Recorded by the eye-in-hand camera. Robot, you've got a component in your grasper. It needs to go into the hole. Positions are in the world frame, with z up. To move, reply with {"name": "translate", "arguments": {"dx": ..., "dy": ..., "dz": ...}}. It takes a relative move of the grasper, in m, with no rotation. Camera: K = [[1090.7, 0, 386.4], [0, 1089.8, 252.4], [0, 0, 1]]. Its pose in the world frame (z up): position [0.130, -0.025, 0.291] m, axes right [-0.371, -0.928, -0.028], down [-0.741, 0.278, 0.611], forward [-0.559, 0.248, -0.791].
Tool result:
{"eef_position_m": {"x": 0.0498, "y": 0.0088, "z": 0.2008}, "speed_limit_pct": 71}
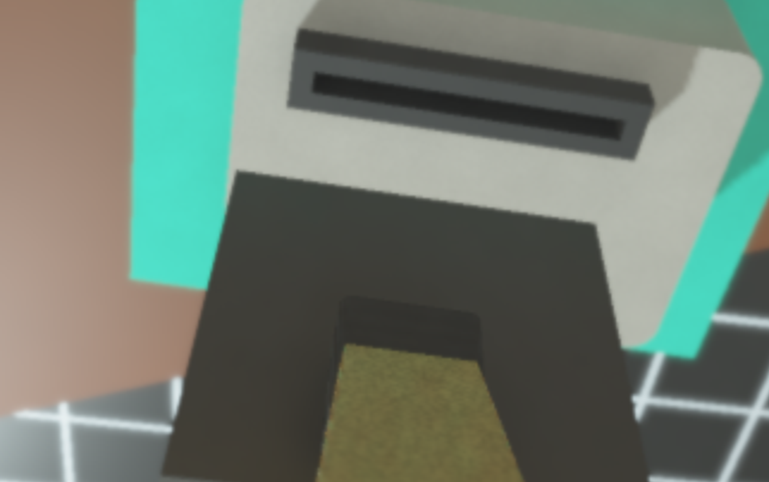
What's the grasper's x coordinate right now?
0.0498 m
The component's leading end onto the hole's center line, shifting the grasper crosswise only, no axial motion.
{"name": "translate", "arguments": {"dx": -0.0042, "dy": -0.0074, "dz": 0.0000}}
